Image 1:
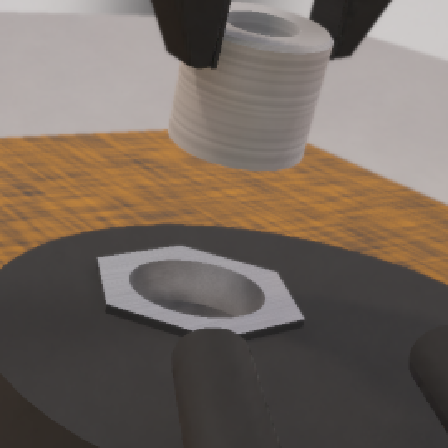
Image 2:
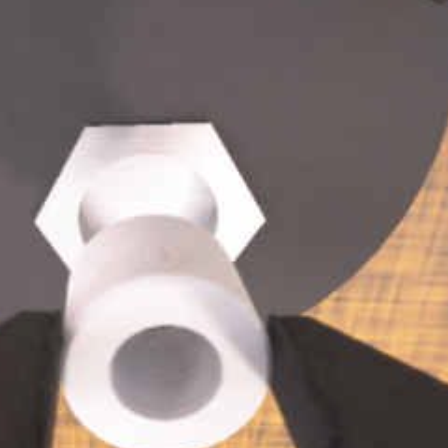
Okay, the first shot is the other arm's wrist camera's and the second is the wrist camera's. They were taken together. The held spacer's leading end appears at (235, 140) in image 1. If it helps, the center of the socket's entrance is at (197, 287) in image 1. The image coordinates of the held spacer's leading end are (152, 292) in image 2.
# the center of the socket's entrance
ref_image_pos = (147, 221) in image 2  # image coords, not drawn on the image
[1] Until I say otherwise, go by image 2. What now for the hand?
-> Tilt the held spacer's back end 3 deg to the left and 7 deg further from the camera, pivoting on its leading end. Move the held spacer 4.3 mm further from the camera. Then guide it straight in.

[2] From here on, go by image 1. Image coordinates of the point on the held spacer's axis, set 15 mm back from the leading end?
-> (250, 75)

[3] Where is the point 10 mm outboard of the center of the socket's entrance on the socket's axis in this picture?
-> (204, 248)

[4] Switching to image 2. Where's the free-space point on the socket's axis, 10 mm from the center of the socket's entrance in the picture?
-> (147, 241)

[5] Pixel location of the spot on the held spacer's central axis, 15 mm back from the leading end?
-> (159, 334)

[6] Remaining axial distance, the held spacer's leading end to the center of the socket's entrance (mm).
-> 37.6 mm

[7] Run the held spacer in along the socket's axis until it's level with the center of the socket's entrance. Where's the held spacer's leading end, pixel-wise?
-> (149, 204)

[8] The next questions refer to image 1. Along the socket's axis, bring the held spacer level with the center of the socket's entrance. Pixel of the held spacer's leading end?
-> (207, 294)
